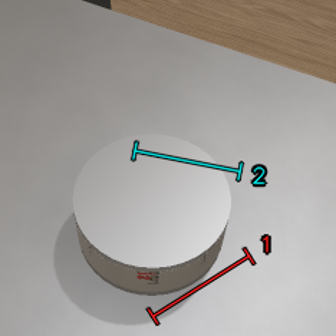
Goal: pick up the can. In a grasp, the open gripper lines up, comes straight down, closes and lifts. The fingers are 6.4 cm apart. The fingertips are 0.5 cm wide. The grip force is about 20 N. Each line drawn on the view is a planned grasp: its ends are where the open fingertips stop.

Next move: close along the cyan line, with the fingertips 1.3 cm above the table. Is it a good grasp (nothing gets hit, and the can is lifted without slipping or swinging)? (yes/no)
no
